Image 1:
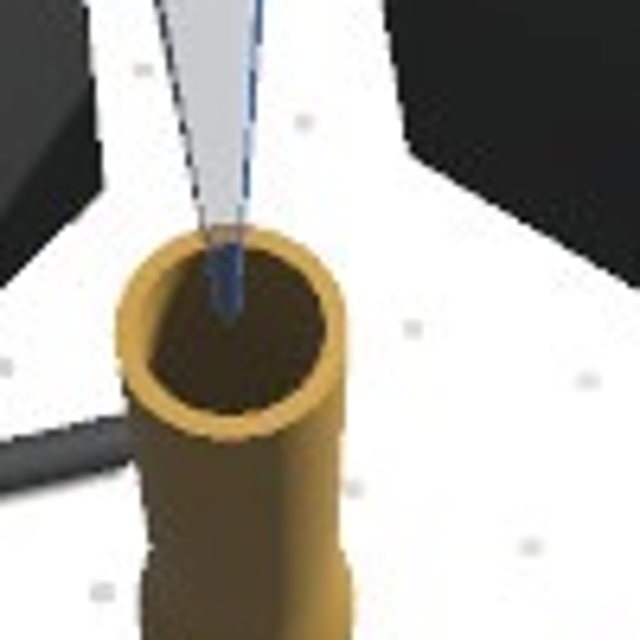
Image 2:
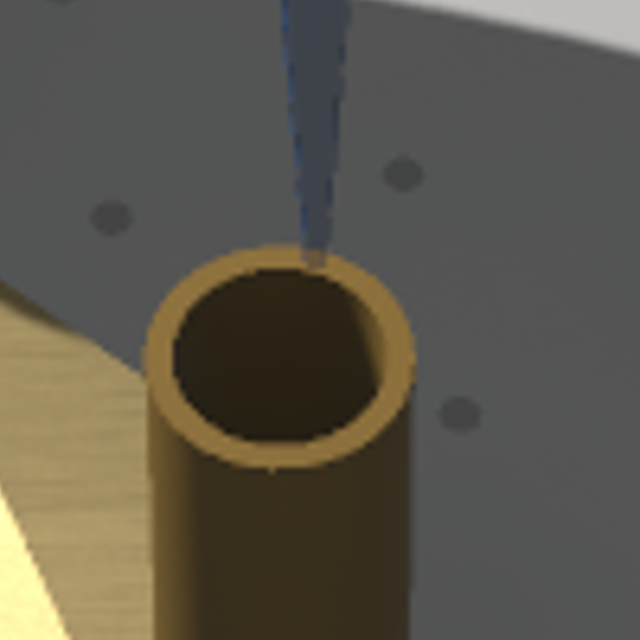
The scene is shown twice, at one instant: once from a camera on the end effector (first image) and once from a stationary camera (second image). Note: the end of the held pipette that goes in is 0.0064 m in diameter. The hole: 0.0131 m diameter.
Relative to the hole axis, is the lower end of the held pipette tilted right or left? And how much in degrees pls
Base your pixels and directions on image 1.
0°

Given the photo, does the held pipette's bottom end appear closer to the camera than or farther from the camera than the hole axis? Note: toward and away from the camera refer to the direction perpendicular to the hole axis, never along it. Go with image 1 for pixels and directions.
closer
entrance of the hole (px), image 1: (231, 328)
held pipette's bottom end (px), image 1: (228, 316)
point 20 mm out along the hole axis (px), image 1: (224, 206)
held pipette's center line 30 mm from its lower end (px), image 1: (215, 104)
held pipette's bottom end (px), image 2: (315, 259)
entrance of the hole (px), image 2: (279, 356)
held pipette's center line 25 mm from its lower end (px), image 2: (314, 7)
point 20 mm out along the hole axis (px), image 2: (277, 162)
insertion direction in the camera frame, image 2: [-0.01, 0.57, 0.82]
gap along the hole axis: 0.0083 m
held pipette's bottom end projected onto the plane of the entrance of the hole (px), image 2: (315, 338)
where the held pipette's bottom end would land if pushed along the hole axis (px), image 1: (230, 362)

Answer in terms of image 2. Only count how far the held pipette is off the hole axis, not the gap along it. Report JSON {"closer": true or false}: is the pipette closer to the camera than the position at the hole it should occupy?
{"closer": false}

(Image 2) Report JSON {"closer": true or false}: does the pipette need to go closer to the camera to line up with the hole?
{"closer": true}
